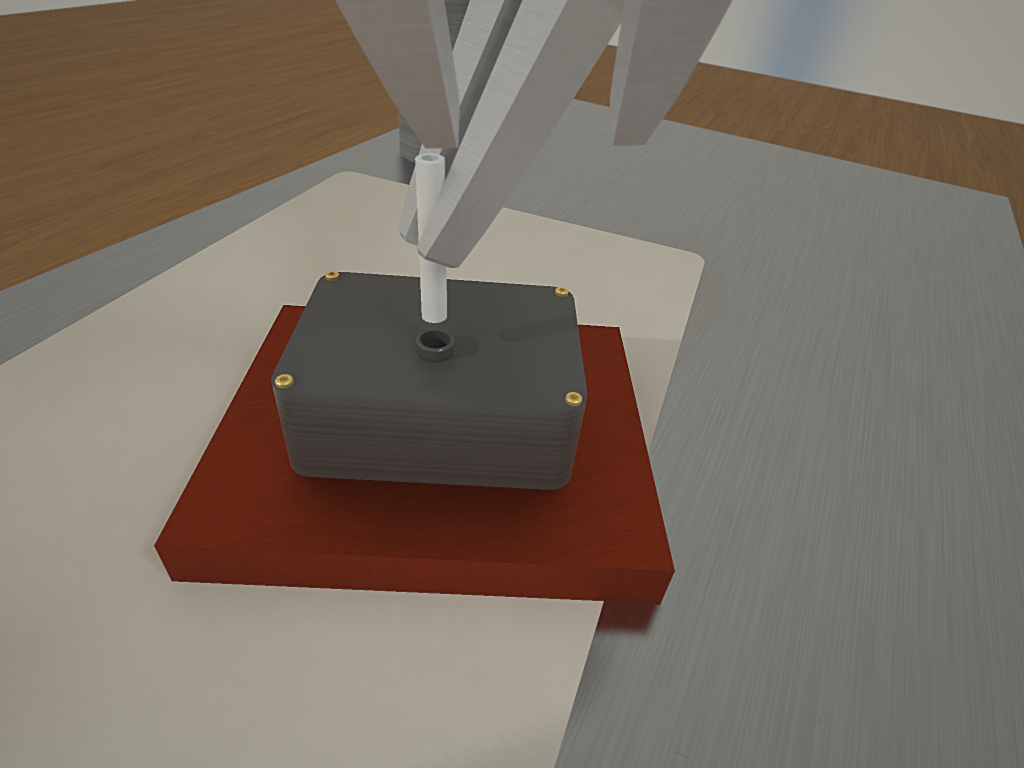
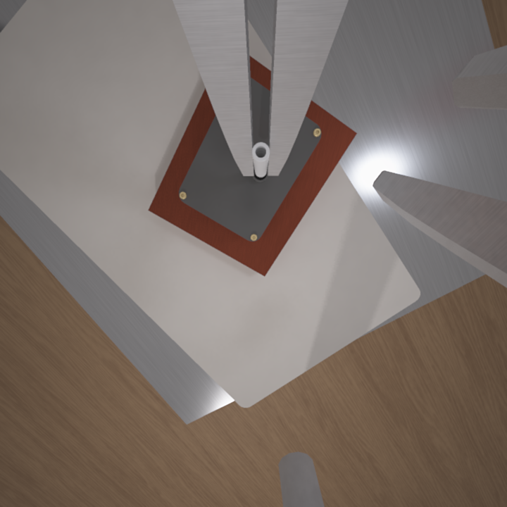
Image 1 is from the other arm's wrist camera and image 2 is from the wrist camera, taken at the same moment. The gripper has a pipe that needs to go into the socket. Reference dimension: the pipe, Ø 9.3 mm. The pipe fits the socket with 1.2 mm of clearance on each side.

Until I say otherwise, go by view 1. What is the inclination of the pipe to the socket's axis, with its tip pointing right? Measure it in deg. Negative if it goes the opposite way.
1.1
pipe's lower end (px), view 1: [434, 316]
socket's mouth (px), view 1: [435, 339]
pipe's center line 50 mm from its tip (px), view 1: [430, 183]
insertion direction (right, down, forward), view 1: [-0.08, 0.76, 0.64]
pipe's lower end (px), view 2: [260, 171]
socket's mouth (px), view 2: [260, 172]
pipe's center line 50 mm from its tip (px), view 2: [260, 155]
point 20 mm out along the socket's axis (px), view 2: [261, 168]
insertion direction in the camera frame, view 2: [-0.01, -0.23, 0.97]
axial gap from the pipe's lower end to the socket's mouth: 10.7 mm
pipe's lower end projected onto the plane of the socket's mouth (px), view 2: [260, 173]
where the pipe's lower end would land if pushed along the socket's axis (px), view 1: [434, 339]
